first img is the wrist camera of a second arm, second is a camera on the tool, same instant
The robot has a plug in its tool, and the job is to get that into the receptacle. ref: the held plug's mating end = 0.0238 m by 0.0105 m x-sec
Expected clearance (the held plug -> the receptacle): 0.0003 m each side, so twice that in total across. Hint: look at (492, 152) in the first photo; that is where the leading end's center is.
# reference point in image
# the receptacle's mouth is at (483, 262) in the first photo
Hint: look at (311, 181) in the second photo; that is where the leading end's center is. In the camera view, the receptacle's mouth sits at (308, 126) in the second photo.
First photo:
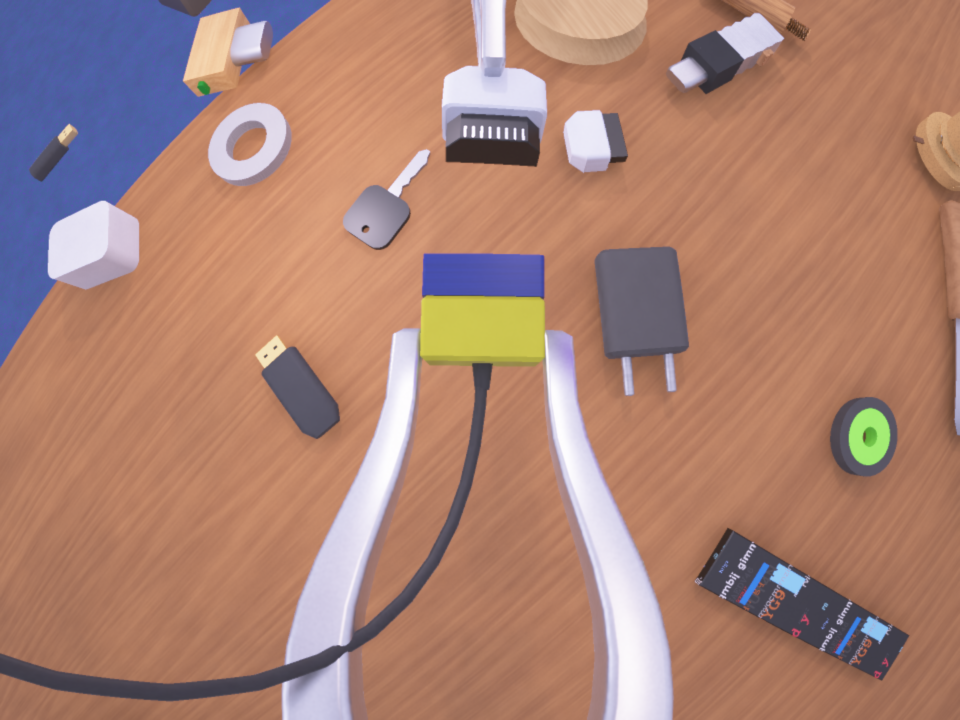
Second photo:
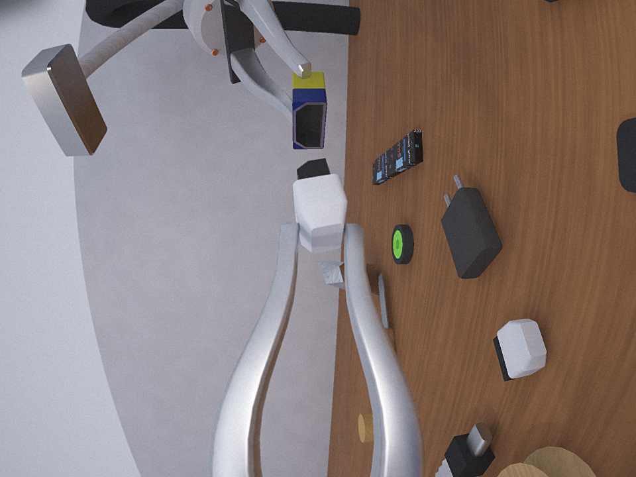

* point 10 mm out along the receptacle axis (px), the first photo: (484, 222)
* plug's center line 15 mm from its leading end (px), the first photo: (493, 109)
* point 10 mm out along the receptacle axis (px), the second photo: (309, 142)
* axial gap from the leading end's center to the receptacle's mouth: 2.91 cm
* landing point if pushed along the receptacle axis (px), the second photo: (308, 130)
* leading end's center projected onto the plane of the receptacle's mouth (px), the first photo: (491, 262)
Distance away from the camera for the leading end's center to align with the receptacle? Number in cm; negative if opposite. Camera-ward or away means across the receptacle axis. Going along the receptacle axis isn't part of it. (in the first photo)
0.01
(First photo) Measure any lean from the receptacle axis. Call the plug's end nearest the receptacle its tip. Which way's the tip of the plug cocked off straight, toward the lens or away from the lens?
Toward
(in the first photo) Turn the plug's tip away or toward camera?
away
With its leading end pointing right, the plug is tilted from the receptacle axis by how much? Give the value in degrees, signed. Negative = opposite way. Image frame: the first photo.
-1
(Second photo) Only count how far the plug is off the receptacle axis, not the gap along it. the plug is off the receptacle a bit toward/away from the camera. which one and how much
away, 1.9 mm
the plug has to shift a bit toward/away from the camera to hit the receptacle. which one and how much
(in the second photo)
toward, 1.9 mm
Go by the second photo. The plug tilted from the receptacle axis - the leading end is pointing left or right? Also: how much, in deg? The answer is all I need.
10° left
